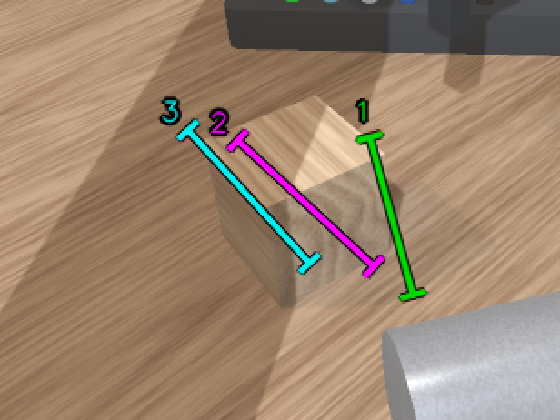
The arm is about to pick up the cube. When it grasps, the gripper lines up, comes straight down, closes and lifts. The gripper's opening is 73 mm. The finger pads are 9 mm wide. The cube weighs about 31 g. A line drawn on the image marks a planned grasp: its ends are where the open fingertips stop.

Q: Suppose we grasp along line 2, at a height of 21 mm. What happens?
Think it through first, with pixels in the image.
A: Open fingertips: [237, 140] and [373, 266]
Way in: clear.
The fingers overlap it by 17 mm from their tips.
Width at the pads: 37 mm
Once gripped, the pads press on it head-on.
Weight: about 31 g
Center of mass: [299, 197], 1 mm horizontally from the middle of where it's gripped
The pads can hold that.
Answer: It's held firmly, and lifts cleanly.
